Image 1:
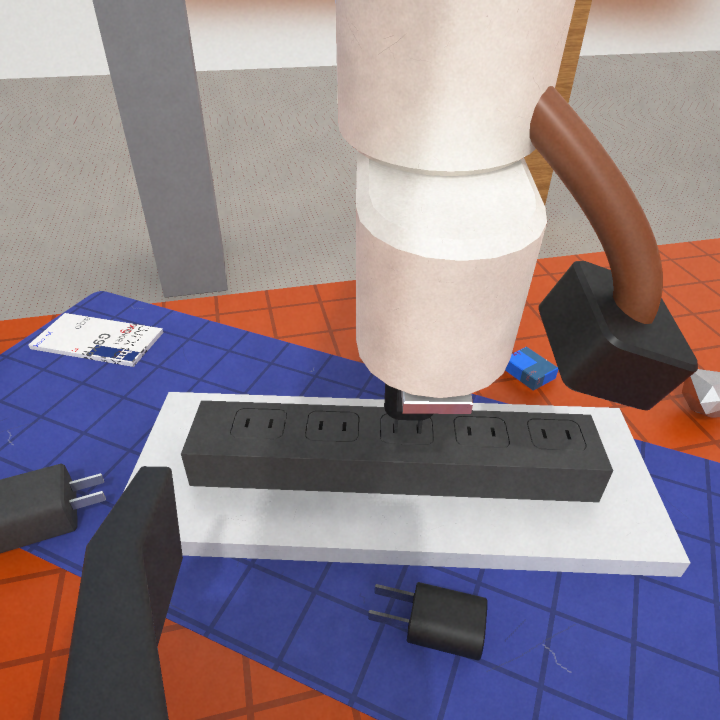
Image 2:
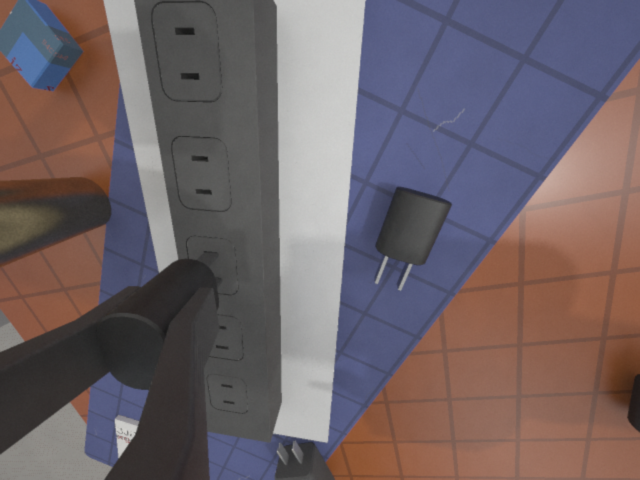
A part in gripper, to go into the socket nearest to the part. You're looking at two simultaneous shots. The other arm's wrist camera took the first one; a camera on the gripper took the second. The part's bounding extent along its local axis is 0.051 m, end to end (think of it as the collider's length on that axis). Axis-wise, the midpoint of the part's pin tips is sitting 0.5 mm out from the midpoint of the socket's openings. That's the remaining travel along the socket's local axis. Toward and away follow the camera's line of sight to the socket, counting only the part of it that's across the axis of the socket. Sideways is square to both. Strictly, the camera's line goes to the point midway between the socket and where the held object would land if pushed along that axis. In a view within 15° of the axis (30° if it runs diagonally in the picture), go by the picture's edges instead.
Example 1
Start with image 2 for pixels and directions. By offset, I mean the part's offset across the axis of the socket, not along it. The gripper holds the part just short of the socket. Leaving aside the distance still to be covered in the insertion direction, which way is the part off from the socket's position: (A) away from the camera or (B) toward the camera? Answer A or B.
B

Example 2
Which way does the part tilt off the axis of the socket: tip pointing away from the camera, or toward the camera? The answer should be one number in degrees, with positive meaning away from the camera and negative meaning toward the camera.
+4

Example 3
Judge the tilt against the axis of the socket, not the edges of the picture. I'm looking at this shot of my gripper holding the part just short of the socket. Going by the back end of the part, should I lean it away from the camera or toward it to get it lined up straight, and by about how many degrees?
Away from the camera, 4°
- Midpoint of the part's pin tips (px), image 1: (407, 429)
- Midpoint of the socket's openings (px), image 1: (406, 428)
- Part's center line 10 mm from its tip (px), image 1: (408, 417)
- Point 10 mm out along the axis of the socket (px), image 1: (407, 415)
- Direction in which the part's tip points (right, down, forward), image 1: [0.00, 0.71, 0.71]
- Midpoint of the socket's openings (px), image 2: (212, 266)
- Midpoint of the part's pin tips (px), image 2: (214, 266)
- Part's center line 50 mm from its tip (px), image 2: (136, 353)
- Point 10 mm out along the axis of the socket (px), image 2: (200, 277)
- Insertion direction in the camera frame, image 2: [0.13, -0.35, 0.93]
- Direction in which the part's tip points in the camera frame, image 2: [0.02, -0.36, 0.93]
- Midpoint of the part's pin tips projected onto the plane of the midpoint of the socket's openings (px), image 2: (214, 266)
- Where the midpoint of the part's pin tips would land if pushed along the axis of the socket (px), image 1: (407, 430)
